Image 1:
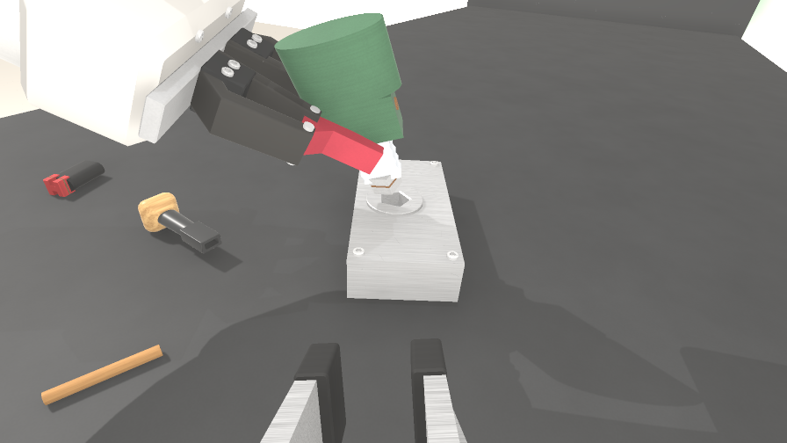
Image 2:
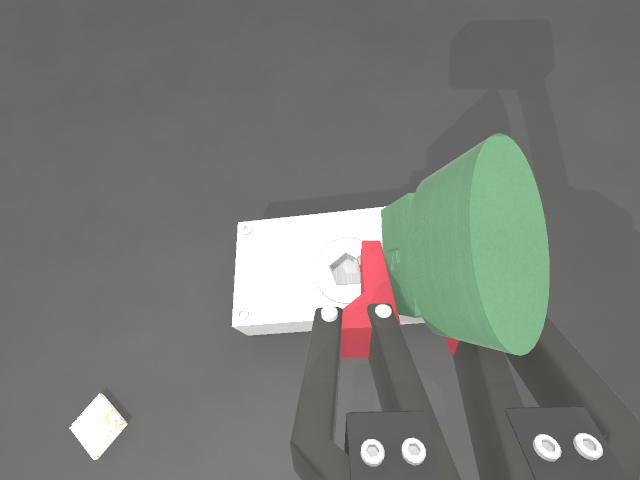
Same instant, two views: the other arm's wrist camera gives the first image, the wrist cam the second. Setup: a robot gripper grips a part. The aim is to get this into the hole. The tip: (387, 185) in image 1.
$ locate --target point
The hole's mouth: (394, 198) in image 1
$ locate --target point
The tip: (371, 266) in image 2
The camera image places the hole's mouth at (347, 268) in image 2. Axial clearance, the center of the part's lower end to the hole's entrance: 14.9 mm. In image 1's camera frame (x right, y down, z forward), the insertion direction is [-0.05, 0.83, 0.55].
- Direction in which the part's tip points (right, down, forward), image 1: [0.25, 0.61, 0.75]
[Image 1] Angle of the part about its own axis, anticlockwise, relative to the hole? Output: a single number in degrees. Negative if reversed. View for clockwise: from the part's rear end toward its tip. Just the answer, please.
-1
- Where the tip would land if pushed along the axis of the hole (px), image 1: (386, 207)
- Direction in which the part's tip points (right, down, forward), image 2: [-0.17, 0.13, 0.98]
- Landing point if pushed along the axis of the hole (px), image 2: (371, 276)
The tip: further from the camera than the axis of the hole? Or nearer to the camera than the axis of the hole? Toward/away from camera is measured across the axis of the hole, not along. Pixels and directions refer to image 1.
Nearer
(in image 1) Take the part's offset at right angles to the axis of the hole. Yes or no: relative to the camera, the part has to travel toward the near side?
No
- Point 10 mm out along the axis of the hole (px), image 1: (395, 183)
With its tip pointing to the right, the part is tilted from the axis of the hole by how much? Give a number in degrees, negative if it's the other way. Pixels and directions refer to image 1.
+17
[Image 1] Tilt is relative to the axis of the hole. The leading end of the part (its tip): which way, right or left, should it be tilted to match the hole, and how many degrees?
Left, 17°
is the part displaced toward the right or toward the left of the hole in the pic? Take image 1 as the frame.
toward the left
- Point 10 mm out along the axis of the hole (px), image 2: (346, 261)
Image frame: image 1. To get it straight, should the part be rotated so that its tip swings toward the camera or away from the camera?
Toward the camera
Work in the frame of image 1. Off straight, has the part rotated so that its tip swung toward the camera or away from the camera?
Away from the camera
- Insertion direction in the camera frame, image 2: [0.13, 0.41, 0.90]
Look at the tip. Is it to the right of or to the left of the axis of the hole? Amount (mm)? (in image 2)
Right, 11.4 mm
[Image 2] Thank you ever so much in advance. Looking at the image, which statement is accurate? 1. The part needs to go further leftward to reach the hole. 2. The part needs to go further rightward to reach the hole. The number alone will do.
1
